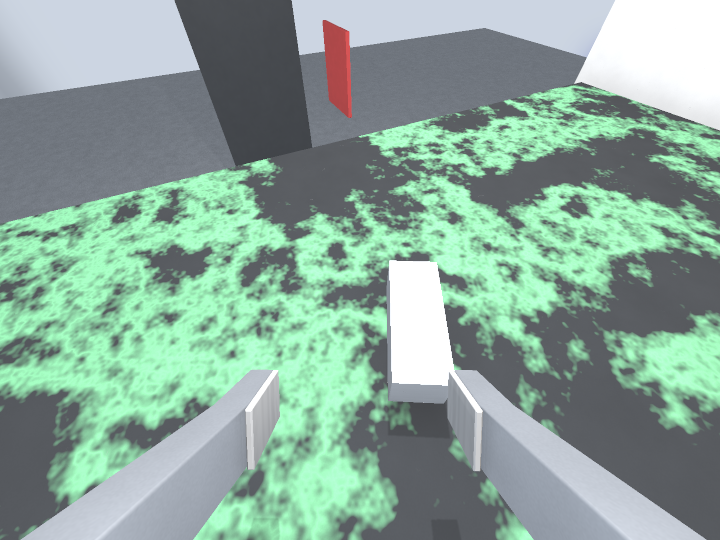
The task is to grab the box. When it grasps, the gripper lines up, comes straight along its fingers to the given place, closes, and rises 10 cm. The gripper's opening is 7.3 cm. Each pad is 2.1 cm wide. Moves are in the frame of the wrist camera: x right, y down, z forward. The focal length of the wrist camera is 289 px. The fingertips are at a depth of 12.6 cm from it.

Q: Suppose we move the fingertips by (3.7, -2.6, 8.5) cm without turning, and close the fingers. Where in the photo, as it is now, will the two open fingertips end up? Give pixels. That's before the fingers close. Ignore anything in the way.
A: (363, 307) and (463, 307)

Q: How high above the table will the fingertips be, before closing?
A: 2.4 cm

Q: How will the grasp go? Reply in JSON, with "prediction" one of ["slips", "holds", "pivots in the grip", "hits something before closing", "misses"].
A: {"prediction": "holds"}

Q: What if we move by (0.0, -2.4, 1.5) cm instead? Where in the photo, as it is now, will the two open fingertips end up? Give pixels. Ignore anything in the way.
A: (288, 331) and (438, 331)

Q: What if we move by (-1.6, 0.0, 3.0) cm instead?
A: (265, 369) and (401, 370)

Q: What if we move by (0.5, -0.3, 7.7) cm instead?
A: (316, 342) and (420, 342)

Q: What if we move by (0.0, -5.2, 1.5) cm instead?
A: (287, 274) and (438, 273)

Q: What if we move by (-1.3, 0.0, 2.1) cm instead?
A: (265, 375) and (409, 376)

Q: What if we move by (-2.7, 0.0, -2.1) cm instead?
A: (188, 418) and (390, 419)

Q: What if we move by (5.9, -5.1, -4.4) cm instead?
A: (443, 281) and (705, 280)

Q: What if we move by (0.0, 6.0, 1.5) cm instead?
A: (288, 503) and (438, 504)
